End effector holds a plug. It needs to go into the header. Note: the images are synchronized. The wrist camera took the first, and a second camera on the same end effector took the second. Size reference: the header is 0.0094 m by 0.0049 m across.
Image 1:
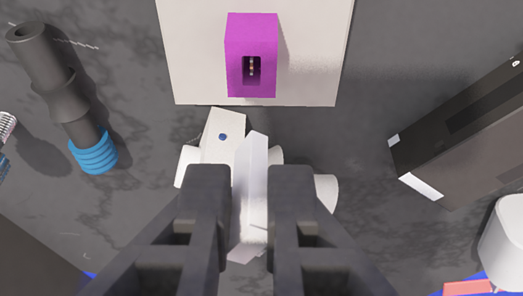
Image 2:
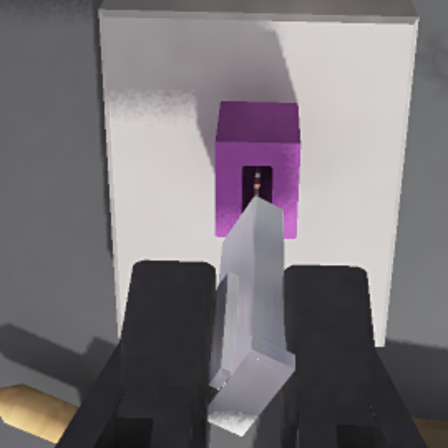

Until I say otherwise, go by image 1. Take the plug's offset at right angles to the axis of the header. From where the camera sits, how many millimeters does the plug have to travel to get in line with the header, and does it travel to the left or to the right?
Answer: 0.7 mm, to the left

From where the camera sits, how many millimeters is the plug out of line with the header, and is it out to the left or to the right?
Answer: 0.7 mm, to the right

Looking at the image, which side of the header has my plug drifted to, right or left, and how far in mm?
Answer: Right, 0.7 mm

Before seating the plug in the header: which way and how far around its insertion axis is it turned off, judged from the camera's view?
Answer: clockwise 29°

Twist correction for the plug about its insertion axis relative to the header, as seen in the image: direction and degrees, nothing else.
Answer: counterclockwise 29°

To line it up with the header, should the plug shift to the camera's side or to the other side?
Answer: the camera's side

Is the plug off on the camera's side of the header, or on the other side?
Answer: the other side

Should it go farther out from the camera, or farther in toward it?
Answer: Farther in toward the camera, 7.0 mm.

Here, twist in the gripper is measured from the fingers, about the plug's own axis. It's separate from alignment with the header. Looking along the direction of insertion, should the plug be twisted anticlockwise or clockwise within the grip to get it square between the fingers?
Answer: anticlockwise

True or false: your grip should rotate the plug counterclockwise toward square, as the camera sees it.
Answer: True

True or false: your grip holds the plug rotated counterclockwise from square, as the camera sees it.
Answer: False
